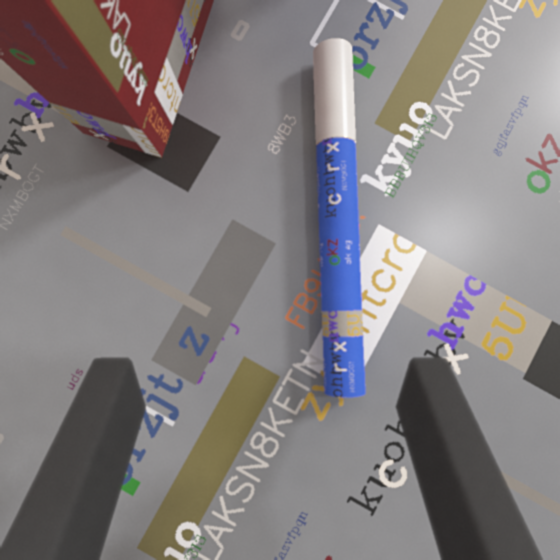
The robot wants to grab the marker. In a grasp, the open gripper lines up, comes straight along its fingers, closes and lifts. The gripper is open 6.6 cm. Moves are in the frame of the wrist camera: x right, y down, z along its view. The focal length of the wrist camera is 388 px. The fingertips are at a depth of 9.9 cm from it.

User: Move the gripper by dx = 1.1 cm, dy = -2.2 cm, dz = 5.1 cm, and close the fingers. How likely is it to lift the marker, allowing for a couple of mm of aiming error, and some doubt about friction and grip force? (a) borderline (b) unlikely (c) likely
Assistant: a
